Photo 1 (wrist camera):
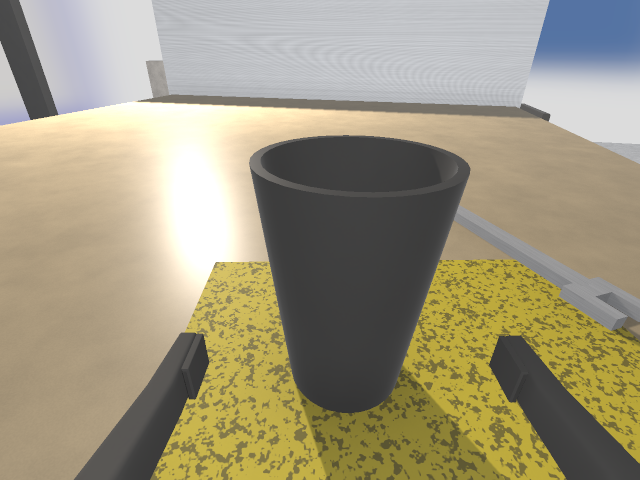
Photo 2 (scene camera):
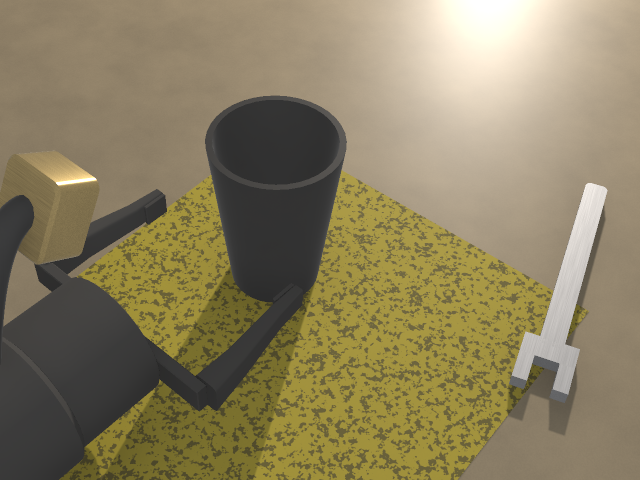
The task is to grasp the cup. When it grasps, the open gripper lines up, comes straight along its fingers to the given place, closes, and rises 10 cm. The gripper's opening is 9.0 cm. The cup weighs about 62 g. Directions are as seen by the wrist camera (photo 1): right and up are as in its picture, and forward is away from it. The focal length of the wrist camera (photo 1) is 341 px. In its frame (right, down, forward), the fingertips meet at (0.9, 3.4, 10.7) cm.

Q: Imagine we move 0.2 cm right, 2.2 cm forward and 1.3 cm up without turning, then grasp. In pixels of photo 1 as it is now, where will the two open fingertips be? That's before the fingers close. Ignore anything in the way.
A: (232, 296) and (470, 298)

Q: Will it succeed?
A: Yes.
